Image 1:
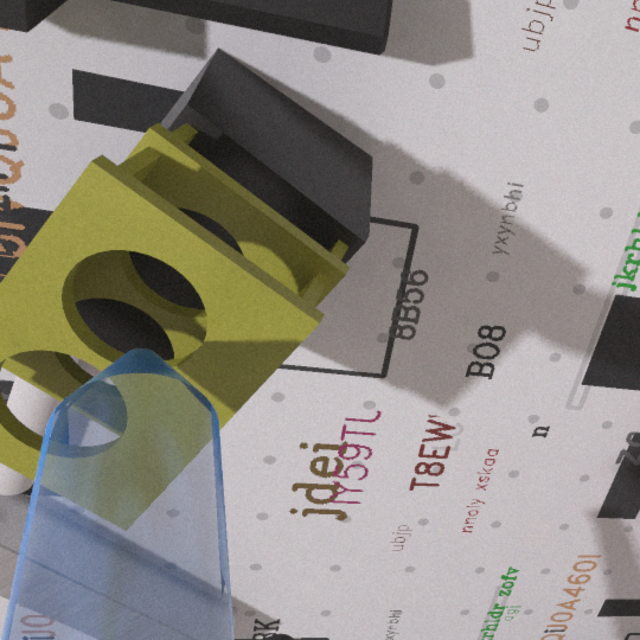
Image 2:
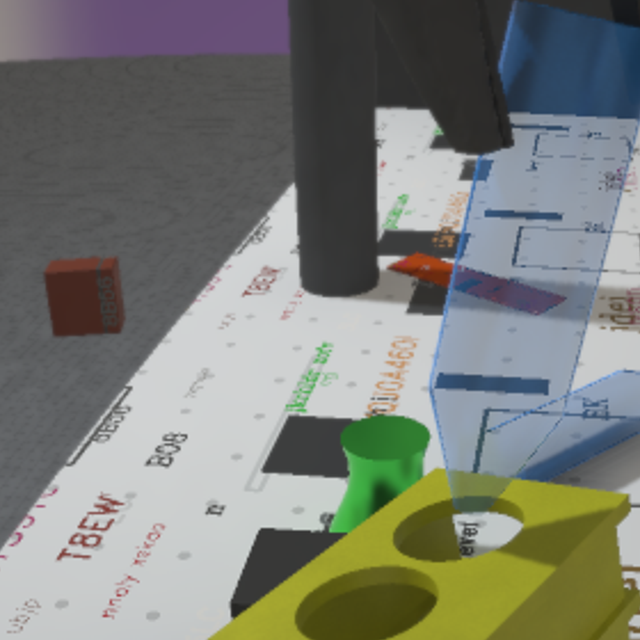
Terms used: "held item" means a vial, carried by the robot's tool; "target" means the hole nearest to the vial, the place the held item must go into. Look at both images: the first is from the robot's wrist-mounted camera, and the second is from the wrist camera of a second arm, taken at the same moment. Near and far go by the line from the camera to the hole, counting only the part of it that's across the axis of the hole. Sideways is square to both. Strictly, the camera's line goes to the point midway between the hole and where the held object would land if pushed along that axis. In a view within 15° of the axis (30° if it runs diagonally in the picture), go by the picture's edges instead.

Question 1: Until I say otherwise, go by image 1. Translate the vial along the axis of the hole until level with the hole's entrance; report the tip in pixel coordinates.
x=157, y=343

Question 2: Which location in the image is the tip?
x=140, y=362

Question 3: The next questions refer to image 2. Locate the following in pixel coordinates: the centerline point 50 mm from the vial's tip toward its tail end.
x=528, y=265

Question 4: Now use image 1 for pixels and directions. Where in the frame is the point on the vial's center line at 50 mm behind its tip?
x=128, y=545

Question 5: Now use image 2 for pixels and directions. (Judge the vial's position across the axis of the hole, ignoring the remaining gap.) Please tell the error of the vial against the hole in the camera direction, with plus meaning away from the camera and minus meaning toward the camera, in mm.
-6.9 mm

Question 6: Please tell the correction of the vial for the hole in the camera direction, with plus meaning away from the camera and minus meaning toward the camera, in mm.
+6.9 mm

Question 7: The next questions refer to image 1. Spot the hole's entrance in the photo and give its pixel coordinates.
x=135, y=312

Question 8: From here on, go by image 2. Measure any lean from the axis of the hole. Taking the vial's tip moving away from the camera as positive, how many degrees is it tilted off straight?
3.1°

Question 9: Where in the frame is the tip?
x=470, y=507

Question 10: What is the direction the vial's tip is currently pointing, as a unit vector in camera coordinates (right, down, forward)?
[-0.22, 0.91, 0.36]

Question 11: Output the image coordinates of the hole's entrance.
x=458, y=527

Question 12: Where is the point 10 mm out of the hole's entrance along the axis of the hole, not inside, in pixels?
x=449, y=484

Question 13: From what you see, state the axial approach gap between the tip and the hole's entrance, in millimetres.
7.5 mm

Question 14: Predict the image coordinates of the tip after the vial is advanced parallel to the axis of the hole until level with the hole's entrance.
x=476, y=540

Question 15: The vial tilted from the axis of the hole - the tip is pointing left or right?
left

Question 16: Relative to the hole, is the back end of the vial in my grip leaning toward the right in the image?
Yes
